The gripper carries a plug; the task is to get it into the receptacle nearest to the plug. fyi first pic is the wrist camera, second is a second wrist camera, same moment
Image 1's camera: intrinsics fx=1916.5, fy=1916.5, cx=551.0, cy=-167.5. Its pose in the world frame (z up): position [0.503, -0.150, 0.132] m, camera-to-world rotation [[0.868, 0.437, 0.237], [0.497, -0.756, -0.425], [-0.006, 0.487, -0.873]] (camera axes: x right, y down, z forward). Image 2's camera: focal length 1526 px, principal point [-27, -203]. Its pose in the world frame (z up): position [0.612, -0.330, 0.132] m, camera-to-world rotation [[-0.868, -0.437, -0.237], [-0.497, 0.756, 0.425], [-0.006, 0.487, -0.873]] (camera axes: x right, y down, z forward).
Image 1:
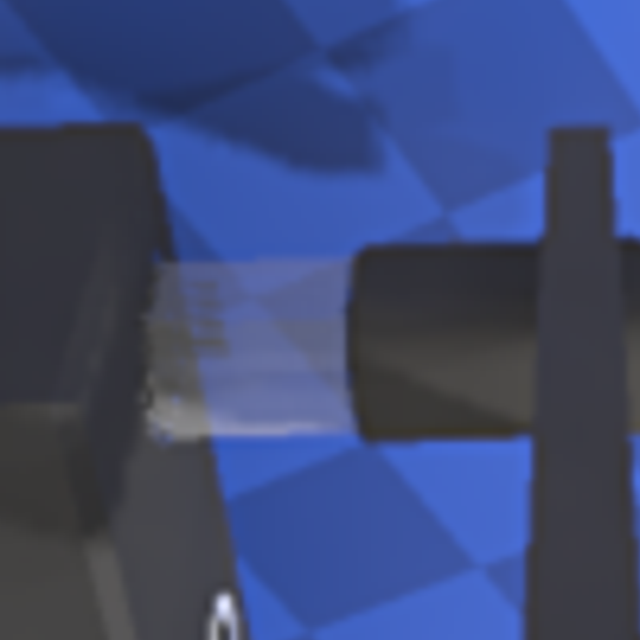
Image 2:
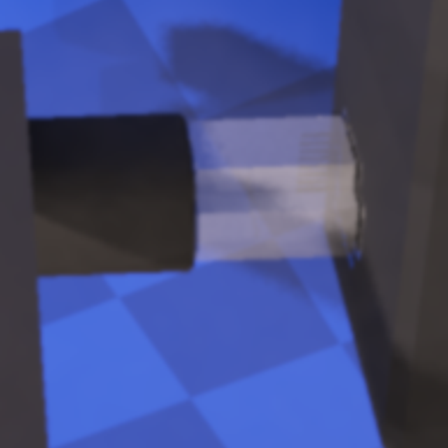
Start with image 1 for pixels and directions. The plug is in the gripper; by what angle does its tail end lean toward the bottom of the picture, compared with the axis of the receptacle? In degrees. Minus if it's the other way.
0
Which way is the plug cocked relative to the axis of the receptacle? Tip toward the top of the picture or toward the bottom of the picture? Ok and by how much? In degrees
0 degrees
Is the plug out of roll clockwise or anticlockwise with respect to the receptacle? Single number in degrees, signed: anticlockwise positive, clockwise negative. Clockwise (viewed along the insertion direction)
0
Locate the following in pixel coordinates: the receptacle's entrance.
[162, 350]
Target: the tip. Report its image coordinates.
[164, 350]
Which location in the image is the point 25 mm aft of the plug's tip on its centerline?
[488, 339]
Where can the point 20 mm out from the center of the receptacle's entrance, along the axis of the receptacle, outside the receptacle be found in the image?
[421, 341]
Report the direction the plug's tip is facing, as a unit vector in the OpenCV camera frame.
[-1.00, 0.04, 0.03]
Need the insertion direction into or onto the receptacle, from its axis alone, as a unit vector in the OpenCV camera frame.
[-1.00, 0.04, 0.03]
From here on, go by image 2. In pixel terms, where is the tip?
[346, 185]
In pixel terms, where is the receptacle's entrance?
[348, 187]
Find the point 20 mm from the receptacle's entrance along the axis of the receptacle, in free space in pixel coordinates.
[138, 195]
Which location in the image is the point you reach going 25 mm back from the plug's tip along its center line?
[84, 194]
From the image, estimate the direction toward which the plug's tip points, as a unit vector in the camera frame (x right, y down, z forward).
[1.00, -0.04, -0.03]
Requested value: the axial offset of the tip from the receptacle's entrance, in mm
0 mm
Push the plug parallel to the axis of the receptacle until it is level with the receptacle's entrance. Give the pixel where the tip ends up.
[348, 185]
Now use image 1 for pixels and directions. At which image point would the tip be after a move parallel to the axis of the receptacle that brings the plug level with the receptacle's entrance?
[162, 351]
